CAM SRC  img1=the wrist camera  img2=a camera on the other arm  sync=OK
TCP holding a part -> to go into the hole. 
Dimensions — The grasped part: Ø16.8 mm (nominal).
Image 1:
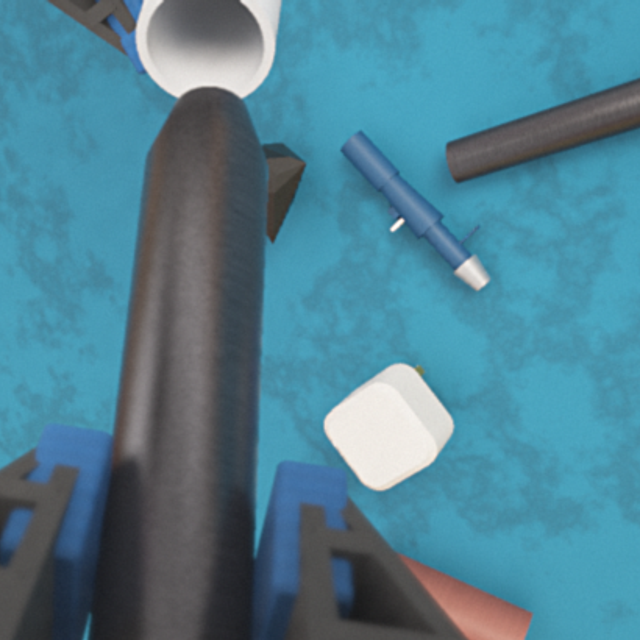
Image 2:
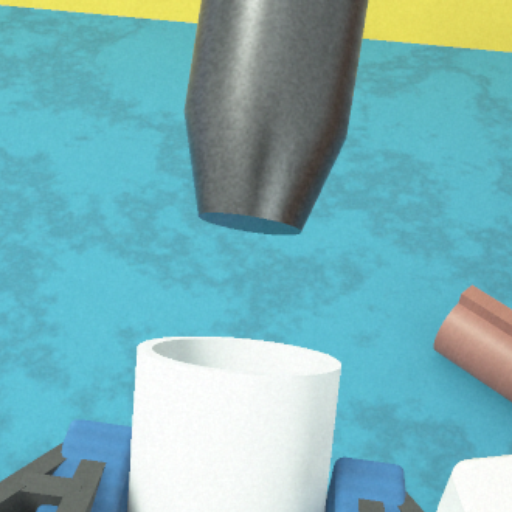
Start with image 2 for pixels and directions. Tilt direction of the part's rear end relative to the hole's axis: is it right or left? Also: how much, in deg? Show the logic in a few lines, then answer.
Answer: Tip at [249, 224]
10 mm back along its center line: [264, 127]
If it were straight, that would be at [258, 123]
The difference has a component of 6.7 px right
At about 9.89 px/mm, that's 6.7 / 9.89 = 0.7 mm
Its rear end leans asin(0.7 / 10) = 4° that way, so its tip points left
Answer: right, 4°
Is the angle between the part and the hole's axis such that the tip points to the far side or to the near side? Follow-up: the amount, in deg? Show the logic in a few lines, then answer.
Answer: If it were straight, the part would be seen about 89° from end-on
It's seen about 99° from end-on
Its rear end leans 99 - 89 = 10° to the far side, so its tip points to the near side
Answer: near side, 10°
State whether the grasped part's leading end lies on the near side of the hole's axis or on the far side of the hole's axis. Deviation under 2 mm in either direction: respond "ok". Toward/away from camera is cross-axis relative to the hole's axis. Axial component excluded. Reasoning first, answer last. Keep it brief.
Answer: Image 2: tip at [249, 224], hole at [239, 354]
Image 1: tip at [210, 114], hole at [204, 45]
Let g be the gap along the axis, d the offset away from image 2's camera, and s the offset to the right in image 2
s ≈ -0.1 mm
In image 2 it looks 13.3 mm out along the axis: 0.99 g + 0.17 d = 13.3
In image 1 it looks 3.0 mm across the axis (right is positive): 0.81 d - 0.59 s = 3.0
Solving: g = 12.8 mm, d = 3.6 mm
Answer: far side
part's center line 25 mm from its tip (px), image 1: [199, 261]
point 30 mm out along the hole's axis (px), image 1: [174, 178]
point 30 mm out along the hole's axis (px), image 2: [267, 41]
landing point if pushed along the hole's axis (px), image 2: [238, 348]
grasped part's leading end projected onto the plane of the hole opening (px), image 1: [221, 61]
